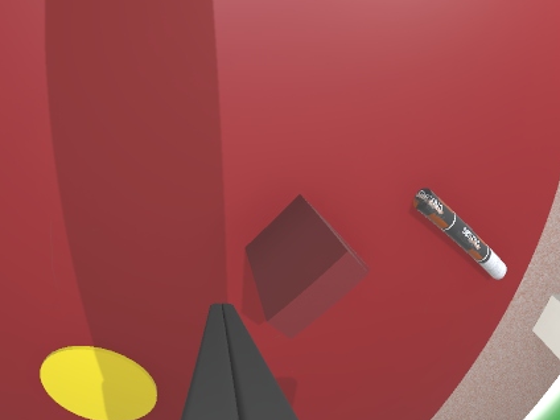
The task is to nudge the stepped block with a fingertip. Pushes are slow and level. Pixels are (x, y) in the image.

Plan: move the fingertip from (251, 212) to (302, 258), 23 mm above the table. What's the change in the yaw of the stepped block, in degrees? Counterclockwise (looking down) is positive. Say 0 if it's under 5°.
0
